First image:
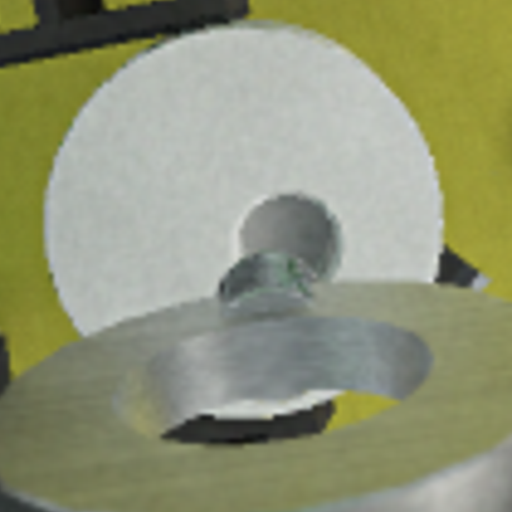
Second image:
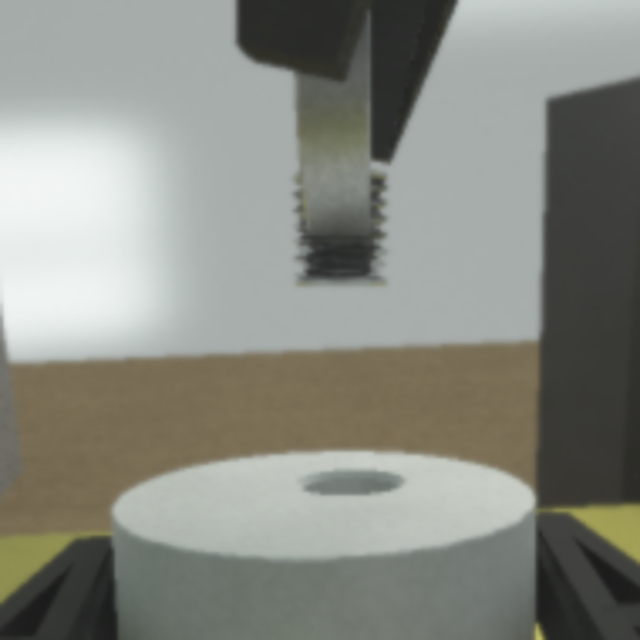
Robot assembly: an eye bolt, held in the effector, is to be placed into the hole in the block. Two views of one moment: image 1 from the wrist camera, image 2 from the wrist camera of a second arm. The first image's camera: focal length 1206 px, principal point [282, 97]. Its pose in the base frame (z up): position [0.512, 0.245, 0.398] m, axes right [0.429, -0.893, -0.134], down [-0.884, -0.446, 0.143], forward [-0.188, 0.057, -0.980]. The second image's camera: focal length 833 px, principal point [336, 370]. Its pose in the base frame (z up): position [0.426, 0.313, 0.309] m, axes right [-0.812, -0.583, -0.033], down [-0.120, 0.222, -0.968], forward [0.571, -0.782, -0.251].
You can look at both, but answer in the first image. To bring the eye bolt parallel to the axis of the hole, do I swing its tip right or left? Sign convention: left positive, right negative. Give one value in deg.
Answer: -1

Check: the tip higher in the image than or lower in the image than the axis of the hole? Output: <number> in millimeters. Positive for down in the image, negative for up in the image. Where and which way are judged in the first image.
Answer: -0.2
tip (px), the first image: [269, 301]
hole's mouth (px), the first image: [287, 245]
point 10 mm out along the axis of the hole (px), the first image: [289, 270]
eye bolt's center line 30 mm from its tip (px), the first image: [281, 448]
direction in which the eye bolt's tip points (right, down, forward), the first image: [-0.04, -0.15, 0.99]
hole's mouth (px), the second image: [350, 481]
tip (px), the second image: [340, 286]
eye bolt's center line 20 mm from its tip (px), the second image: [340, 86]
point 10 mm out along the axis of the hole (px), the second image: [348, 389]
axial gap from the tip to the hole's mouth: 20.9 mm
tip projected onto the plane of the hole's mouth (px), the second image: [345, 486]
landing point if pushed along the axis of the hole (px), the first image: [267, 243]
